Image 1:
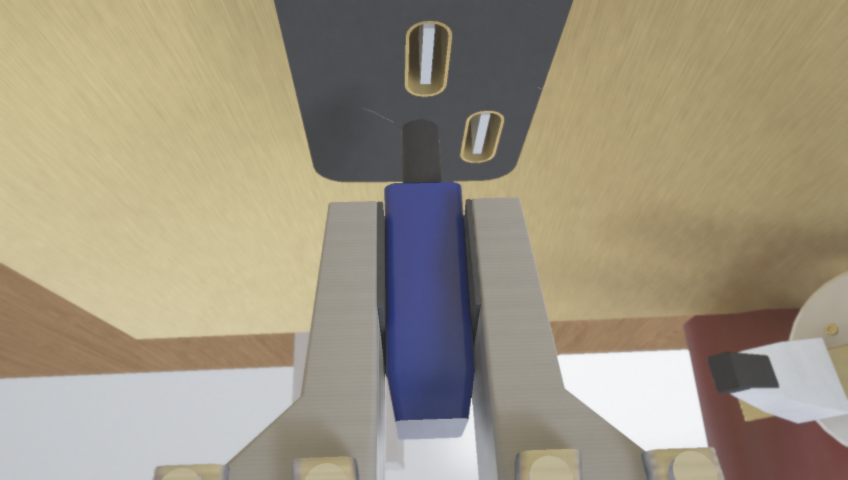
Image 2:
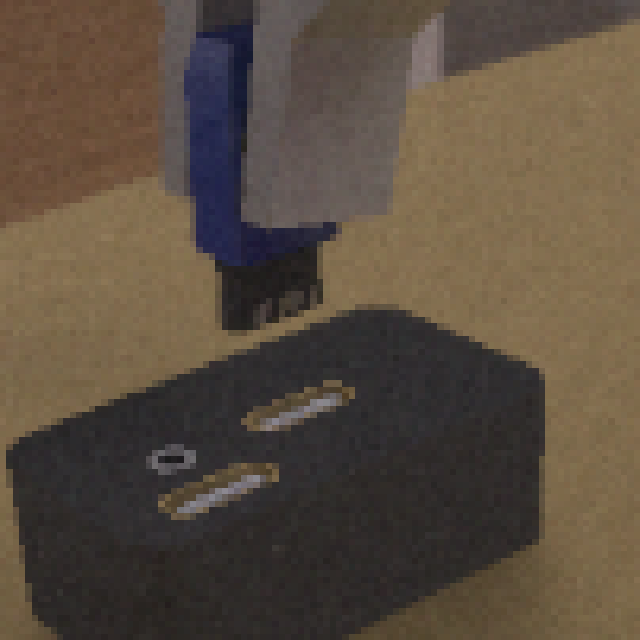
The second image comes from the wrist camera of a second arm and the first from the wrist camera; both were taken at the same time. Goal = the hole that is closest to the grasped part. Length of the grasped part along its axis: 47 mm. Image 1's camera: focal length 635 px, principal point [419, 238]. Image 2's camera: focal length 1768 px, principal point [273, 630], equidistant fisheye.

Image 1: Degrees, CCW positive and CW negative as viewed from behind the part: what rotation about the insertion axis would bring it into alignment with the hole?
-2°
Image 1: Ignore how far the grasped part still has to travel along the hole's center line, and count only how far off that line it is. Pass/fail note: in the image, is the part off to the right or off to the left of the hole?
Off to the left
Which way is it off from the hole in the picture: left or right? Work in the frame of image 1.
Left
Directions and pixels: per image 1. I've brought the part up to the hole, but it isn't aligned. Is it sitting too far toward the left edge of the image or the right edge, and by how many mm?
The left edge, 2.0 mm
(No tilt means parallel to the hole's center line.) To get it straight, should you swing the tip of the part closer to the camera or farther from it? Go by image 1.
closer
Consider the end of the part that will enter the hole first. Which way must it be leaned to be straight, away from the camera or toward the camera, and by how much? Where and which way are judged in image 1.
Toward the camera, 2°
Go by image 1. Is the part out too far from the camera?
Yes
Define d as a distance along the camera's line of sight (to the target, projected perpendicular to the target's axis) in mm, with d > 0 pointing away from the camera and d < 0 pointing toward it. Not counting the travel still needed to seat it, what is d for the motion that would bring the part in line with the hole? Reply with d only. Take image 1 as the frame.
-2.8
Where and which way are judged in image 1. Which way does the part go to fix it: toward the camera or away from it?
Toward the camera, 2.8 mm.
